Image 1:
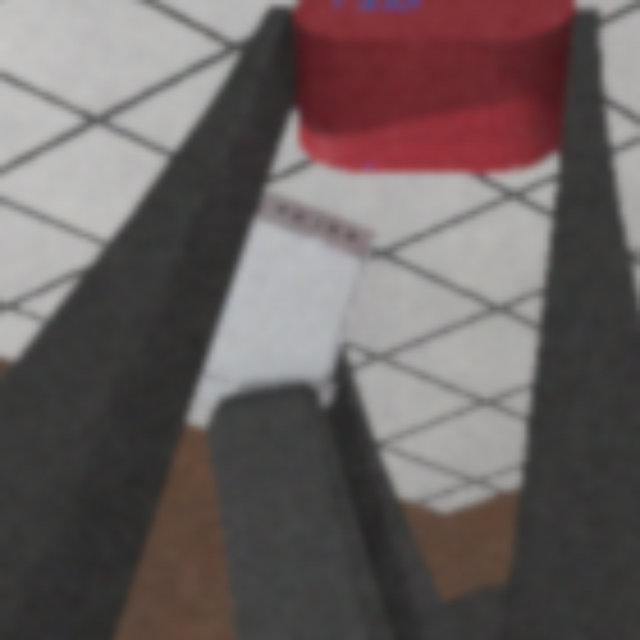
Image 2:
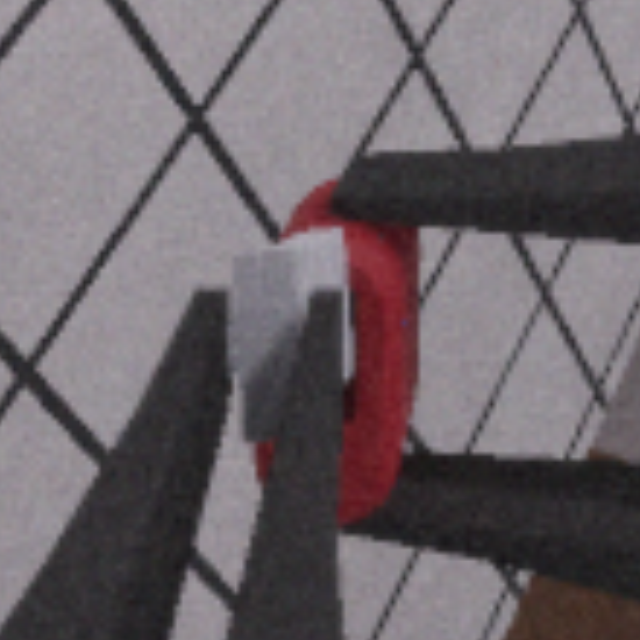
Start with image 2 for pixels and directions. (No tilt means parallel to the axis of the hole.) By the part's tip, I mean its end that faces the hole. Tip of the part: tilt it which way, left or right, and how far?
8° to the left
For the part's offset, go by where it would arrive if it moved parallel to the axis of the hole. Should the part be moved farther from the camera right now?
Yes
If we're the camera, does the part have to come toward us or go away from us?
away from us
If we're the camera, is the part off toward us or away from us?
toward us
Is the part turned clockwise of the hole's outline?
No.
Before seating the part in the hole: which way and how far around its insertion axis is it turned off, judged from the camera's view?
counterclockwise 9°
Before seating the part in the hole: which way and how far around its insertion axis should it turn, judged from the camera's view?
clockwise 9°
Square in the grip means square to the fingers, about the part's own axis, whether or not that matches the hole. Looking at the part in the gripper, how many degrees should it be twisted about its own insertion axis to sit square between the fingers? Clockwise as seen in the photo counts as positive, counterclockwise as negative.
7°
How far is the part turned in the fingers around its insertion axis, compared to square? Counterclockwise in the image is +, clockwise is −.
7°
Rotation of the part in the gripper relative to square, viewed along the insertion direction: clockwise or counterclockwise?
Counterclockwise
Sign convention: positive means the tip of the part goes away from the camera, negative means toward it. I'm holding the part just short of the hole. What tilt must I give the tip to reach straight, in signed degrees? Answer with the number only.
-15
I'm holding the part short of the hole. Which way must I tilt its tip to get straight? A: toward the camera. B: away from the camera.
A
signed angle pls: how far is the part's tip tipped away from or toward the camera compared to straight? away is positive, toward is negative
+15°
